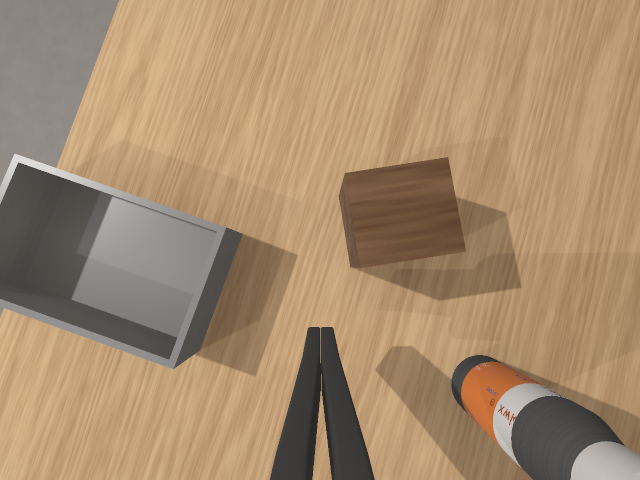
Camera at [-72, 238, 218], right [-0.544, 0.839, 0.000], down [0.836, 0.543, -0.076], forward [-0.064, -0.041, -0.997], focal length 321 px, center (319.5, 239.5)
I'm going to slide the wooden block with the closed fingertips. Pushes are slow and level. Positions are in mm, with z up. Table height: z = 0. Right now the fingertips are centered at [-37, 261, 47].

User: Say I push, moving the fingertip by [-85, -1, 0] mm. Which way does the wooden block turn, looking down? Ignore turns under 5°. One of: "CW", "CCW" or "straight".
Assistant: CW

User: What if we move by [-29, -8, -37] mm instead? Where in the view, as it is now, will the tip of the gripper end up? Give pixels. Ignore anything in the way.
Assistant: [335, 285]

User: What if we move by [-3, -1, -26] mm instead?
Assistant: [322, 328]

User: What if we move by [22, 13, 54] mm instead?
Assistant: [318, 459]

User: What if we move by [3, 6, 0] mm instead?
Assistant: [327, 356]
